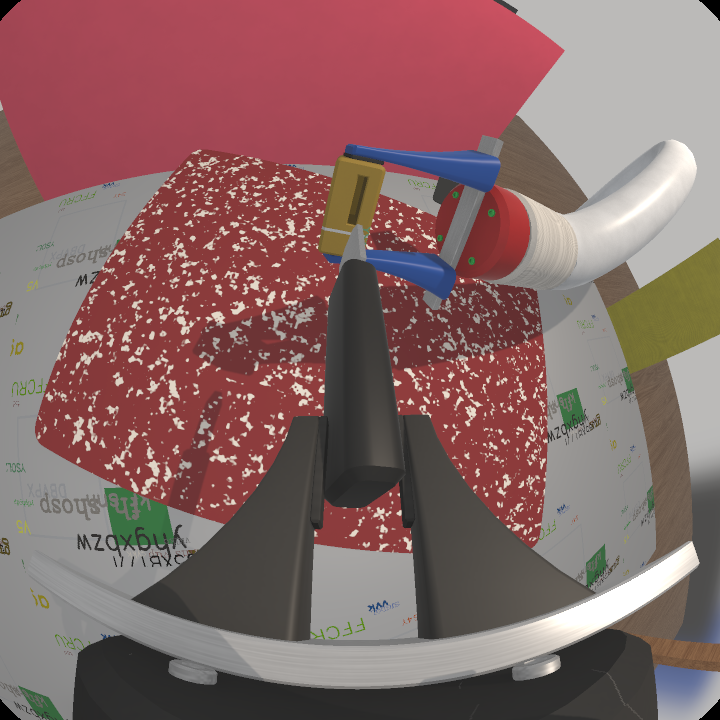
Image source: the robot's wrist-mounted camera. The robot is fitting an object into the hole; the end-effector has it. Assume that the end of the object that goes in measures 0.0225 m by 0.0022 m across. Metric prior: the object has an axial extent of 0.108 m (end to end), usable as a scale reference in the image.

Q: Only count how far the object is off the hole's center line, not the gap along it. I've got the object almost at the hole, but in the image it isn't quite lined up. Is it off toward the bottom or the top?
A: bottom
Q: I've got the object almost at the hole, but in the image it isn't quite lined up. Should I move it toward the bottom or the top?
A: top
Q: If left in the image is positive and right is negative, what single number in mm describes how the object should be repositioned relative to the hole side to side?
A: -3.7 mm
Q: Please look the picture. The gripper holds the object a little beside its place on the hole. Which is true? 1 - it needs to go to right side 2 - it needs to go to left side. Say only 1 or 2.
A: 1
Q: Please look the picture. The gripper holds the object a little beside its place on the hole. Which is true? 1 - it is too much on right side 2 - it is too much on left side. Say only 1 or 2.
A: 2
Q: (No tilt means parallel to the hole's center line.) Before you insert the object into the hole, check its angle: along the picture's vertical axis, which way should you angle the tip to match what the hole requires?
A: Down
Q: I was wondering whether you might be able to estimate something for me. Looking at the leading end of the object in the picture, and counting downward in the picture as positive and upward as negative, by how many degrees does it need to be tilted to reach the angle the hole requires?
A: +7°
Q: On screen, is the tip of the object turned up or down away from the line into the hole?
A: up
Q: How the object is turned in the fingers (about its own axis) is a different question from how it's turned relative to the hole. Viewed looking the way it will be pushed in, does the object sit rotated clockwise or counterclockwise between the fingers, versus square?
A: clockwise
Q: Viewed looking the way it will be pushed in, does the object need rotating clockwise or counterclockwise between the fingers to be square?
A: counterclockwise
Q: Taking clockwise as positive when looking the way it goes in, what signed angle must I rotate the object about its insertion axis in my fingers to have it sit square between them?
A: -22°
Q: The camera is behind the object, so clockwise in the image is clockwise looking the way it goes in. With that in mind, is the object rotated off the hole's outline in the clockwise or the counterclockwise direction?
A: It's rotated off in the clockwise direction.
